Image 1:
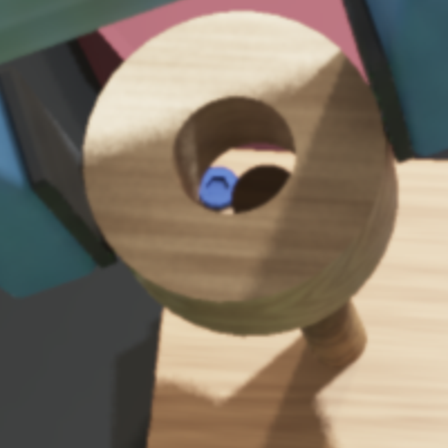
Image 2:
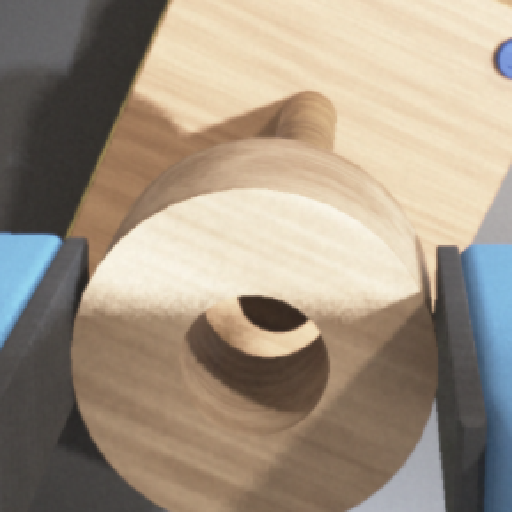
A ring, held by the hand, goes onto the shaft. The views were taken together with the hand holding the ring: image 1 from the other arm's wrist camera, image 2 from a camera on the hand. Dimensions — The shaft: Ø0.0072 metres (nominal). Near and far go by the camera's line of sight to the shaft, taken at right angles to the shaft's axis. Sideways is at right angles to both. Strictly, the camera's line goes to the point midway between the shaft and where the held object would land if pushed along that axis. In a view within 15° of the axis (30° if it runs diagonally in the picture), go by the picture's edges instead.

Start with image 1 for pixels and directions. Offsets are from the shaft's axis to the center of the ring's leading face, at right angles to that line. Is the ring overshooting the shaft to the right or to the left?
left
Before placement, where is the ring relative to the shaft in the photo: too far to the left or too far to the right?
It's too far to the left.
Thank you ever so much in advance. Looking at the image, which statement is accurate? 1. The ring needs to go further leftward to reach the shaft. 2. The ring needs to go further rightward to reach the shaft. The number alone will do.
2
